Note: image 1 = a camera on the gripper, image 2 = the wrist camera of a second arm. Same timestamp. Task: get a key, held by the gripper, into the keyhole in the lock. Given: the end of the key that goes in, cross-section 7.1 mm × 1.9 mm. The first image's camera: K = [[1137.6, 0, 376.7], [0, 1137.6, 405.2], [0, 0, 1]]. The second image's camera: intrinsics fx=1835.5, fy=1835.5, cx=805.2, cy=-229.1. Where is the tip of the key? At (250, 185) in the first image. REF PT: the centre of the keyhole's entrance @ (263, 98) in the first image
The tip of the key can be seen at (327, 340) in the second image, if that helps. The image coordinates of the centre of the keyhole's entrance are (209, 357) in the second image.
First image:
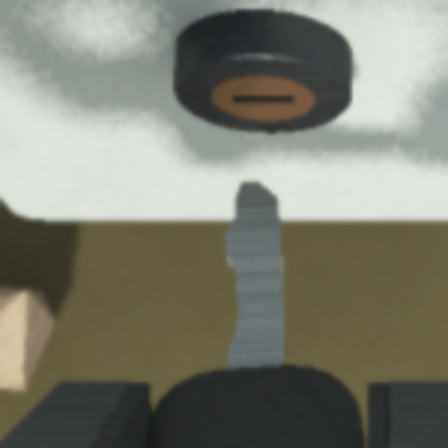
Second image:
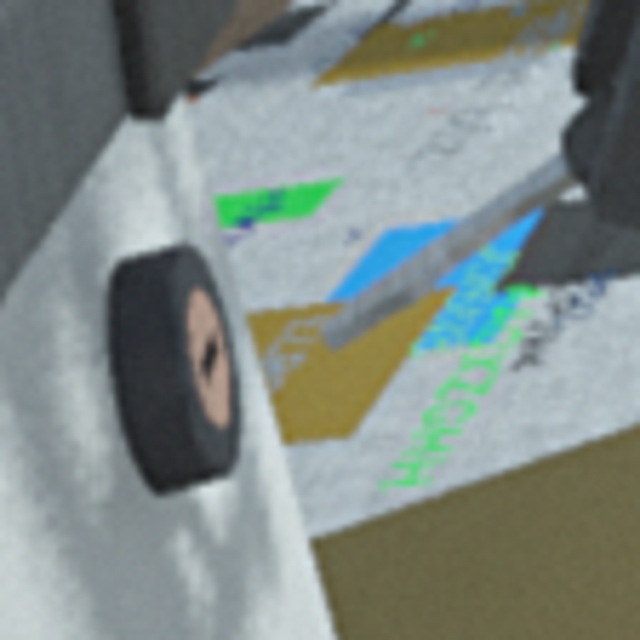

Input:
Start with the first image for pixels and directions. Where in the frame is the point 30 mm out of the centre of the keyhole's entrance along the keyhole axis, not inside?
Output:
(259, 326)
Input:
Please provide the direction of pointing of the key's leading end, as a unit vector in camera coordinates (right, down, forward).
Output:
[-0.07, -0.86, 0.51]
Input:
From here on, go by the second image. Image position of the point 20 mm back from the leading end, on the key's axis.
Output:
(500, 218)
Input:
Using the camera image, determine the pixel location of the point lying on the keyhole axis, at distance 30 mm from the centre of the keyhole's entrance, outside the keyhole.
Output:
(514, 276)
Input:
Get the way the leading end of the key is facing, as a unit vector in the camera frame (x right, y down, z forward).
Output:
[-0.82, 0.56, -0.14]
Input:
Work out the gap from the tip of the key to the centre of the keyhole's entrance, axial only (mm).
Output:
11.4
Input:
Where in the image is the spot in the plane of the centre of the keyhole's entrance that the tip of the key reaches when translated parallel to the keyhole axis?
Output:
(209, 371)
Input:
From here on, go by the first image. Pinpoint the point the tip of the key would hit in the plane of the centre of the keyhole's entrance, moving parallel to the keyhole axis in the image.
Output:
(252, 101)
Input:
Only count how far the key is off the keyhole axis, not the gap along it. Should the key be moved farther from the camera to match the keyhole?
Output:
No
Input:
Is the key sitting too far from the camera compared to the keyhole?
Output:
Yes
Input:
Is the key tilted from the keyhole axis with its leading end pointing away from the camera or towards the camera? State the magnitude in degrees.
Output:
21° away
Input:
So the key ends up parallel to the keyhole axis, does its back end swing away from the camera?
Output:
yes
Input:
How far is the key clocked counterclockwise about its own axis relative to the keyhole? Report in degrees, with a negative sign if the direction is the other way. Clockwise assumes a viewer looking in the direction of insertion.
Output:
0
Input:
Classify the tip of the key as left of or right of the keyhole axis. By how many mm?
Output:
1.5 mm left
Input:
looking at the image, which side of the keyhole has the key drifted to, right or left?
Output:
left
